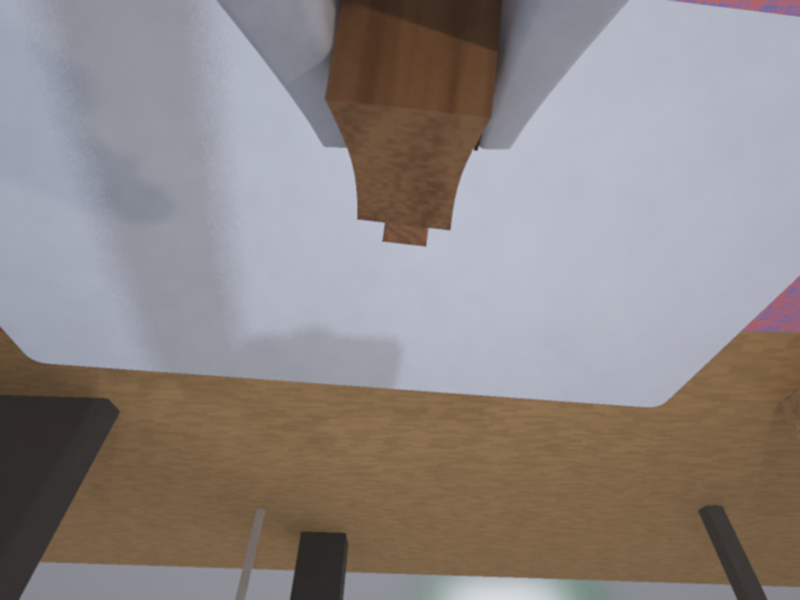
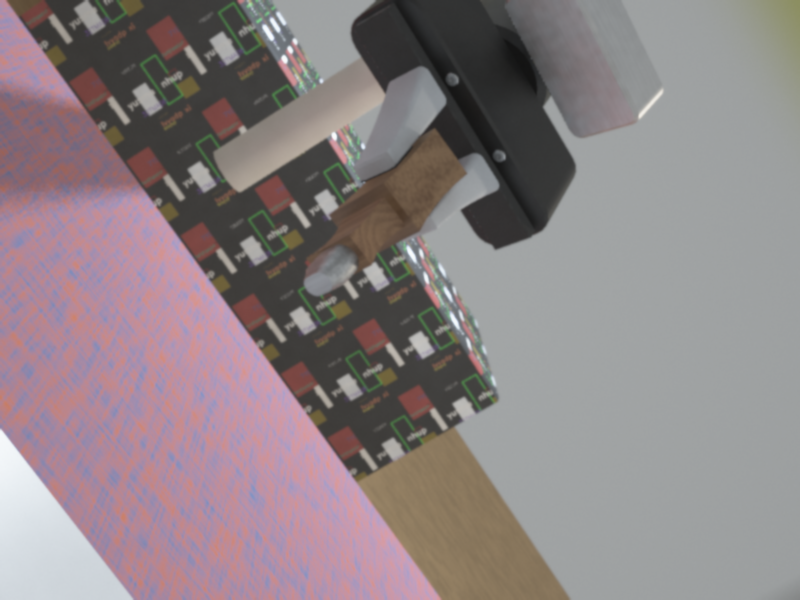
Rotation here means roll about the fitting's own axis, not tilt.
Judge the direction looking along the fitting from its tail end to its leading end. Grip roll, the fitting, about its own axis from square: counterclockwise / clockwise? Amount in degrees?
Clockwise, 5 degrees

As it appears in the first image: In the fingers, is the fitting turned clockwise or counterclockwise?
Clockwise

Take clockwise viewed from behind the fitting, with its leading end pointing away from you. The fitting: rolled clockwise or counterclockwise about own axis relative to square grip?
Clockwise

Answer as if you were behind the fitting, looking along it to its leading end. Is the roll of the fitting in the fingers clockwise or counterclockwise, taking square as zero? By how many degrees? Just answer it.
Clockwise, 5 degrees
